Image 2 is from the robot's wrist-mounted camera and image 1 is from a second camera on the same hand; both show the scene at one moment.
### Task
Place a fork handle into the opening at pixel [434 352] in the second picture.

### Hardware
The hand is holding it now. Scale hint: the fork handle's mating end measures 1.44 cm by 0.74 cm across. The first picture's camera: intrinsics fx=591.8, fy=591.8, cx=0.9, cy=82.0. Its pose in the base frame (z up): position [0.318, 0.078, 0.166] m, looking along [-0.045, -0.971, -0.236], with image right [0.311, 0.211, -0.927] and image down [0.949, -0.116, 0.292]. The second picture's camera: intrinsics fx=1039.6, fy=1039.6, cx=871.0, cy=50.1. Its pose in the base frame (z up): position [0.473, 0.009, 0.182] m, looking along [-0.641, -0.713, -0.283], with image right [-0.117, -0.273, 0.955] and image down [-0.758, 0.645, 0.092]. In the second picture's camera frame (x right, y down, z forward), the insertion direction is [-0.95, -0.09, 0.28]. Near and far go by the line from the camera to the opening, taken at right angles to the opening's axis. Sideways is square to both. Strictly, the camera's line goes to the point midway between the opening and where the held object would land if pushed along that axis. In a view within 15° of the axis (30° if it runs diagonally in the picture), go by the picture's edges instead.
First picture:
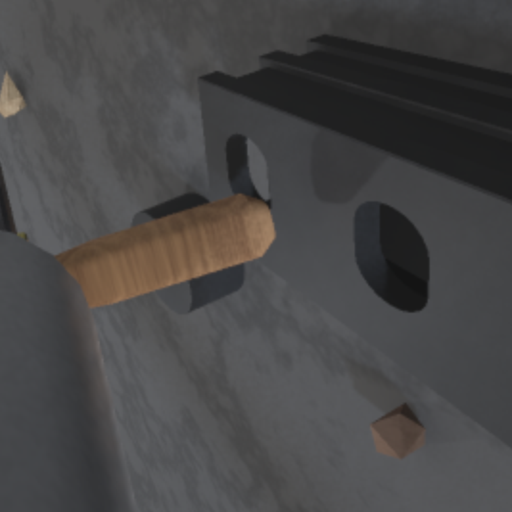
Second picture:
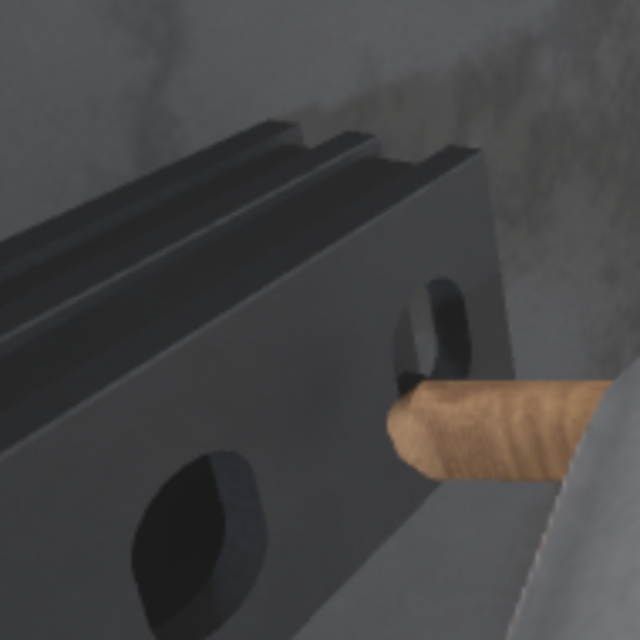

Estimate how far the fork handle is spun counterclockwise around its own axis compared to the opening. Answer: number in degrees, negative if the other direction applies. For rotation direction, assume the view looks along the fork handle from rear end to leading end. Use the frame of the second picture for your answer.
11

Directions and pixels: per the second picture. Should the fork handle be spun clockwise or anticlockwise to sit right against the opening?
clockwise

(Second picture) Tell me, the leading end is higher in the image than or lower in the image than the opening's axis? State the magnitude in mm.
10.4 mm lower

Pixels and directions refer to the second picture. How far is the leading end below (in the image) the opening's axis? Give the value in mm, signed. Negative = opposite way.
10.4

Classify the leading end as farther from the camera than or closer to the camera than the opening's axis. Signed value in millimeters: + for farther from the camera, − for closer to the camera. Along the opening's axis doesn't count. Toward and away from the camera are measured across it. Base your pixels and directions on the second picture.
-11.9

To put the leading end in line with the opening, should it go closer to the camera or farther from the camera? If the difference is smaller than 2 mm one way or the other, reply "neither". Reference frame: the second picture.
Farther

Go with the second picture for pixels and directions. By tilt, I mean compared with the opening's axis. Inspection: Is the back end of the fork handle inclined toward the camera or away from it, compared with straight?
The back end is inclined 6° away from the camera.

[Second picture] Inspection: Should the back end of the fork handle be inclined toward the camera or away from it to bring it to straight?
The back end should be inclined 6° toward the camera.

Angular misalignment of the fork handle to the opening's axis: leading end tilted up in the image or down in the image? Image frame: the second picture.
Down

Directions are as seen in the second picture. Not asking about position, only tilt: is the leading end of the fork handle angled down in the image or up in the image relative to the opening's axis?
Down
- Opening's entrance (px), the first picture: [247, 176]
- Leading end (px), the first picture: [267, 219]
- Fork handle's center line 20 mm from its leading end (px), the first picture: [179, 247]
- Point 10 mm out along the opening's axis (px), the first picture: [212, 189]
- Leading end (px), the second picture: [402, 430]
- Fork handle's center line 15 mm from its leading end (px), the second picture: [514, 430]
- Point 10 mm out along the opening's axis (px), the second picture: [493, 364]
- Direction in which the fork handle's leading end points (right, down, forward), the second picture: [-0.99, 0.04, 0.11]
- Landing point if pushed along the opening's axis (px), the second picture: [351, 418]
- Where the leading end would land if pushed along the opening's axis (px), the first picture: [297, 206]
